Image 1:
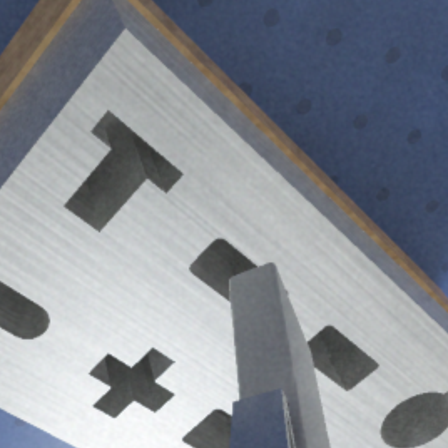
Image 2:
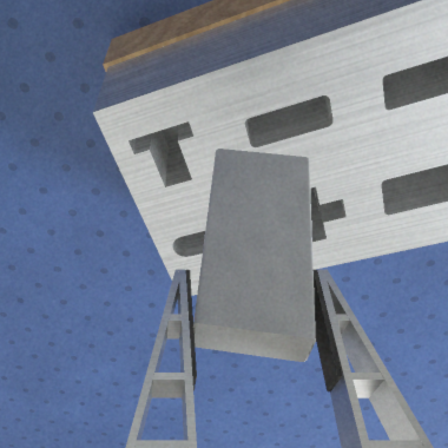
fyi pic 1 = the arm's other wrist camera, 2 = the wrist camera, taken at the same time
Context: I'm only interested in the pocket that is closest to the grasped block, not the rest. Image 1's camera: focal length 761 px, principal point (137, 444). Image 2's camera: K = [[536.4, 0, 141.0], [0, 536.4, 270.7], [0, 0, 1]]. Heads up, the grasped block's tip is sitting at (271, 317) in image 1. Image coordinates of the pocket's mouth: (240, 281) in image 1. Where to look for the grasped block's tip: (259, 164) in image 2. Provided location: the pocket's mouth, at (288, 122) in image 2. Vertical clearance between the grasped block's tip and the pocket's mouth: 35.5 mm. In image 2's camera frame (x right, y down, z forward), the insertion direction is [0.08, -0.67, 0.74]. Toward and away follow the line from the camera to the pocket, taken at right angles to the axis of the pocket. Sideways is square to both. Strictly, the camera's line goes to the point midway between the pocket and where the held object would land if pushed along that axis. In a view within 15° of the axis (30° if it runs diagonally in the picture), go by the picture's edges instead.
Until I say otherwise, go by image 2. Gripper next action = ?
Tilt the grasped block's rear end 8° to the right and 8° nearer to the camera, pivoting on its tip. Twist it 22° anticlockwise, as seen from its rear end. Shift the grasped block 11.7 mm to the right and 7.4 mm further from the camera. Then guide it straight in.
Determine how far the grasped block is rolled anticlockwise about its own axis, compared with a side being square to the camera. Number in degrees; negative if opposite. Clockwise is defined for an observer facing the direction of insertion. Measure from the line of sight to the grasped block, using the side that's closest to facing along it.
-7
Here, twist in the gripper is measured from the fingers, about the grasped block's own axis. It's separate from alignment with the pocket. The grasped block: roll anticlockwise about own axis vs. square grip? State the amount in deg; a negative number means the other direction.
1
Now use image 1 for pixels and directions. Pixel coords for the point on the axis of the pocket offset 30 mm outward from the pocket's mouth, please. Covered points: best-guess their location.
(270, 348)
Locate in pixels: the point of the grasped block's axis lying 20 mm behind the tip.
(279, 373)
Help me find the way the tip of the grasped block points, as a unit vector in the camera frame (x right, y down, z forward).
[0.04, -0.70, 0.71]
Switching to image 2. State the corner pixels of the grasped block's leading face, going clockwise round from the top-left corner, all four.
(217, 148), (307, 157), (300, 180), (215, 171)
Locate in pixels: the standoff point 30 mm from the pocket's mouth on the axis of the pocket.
(299, 166)
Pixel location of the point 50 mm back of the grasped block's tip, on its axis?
(253, 295)
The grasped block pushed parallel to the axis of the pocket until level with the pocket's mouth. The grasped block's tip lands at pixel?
(252, 112)
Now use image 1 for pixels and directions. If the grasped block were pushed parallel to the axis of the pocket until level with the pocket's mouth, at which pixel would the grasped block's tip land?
(233, 238)
